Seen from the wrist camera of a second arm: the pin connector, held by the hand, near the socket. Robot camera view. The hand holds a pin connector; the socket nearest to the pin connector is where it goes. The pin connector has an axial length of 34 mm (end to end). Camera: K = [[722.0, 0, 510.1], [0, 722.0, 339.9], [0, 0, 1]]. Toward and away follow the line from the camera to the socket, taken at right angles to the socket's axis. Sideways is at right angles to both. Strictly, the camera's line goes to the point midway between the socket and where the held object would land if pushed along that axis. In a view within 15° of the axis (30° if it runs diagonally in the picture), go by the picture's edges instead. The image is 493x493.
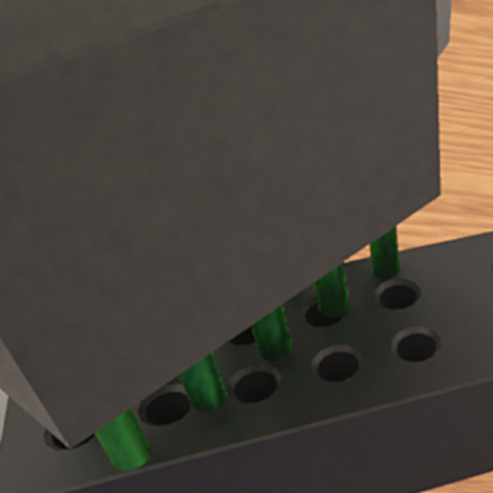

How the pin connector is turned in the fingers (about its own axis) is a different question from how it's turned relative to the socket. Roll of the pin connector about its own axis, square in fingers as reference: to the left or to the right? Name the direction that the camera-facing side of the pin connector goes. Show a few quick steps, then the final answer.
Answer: Across its leading end, its midline runs from (87, 443) to (369, 249)
Square in the fingers, that would run from (83, 439) to (373, 252)
So it's rolled about 2° to the right
Answer: Right
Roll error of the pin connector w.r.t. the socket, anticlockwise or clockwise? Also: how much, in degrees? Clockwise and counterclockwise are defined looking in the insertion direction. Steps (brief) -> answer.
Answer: Across its leading end, its midline runs from (87, 443) to (369, 249)
Matched to the socket, that would run from (56, 370) to (417, 299)
So it's rolled about 35° anticlockwise
Answer: Anticlockwise, 35 degrees
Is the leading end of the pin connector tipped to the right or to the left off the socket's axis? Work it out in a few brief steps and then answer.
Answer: Leading end at (248, 332)
30 mm back along its center line: (161, 33)
If it were straight, that would be at (142, 36)
The difference has a component of 19.4 px to the right
At about 14.91 px/mm, that's 19.4 / 14.91 = 1.3 mm
Its rear end leans asin(1.3 / 30) = 2° that way, so its leading end points to the left
Answer: Left
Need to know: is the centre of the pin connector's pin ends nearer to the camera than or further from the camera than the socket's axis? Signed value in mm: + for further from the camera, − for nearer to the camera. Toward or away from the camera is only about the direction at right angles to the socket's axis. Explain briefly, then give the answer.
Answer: Leading end at (248, 332), socket at (250, 354)
Gap along the axis ≈ 0.9 mm
Pushed straight in, it lands at (250, 338)
Its miss has a component of 14.8 px further from the camera
Scale that way ≈ 6.82 px/mm
Offset = 14.8 / 6.82 = 2.2 mm
Answer: 2.2
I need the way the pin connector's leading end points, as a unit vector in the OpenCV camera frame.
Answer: [-0.05, 0.71, 0.71]
